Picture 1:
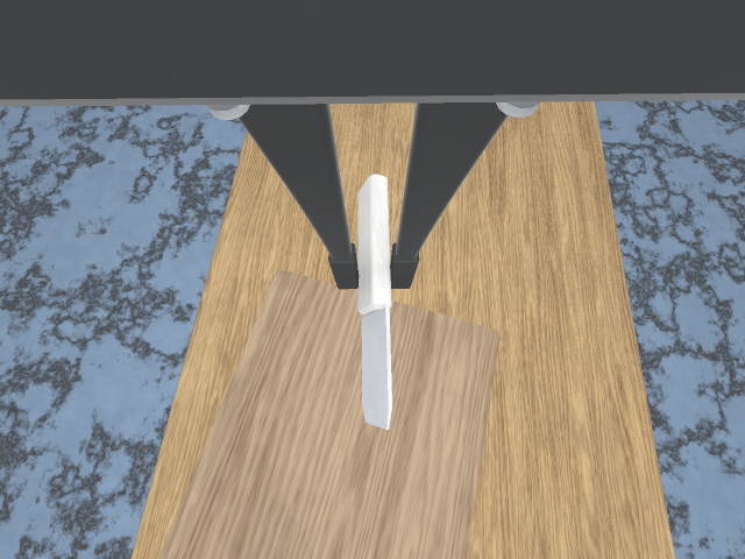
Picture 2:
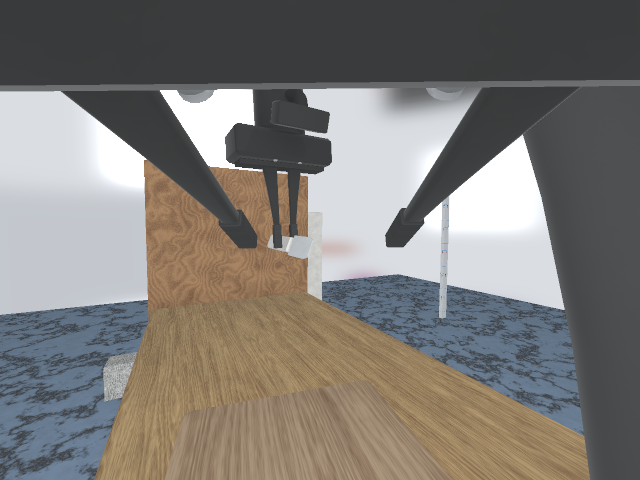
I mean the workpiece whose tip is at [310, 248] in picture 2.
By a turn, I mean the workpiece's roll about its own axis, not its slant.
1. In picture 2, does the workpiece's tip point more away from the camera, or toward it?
toward
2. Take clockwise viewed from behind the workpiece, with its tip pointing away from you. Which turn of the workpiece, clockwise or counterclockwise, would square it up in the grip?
clockwise
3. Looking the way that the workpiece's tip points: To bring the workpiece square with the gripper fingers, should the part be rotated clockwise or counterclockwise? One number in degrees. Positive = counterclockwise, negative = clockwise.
-23
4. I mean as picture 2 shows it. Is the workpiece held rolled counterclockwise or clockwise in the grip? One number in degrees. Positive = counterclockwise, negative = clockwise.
-23
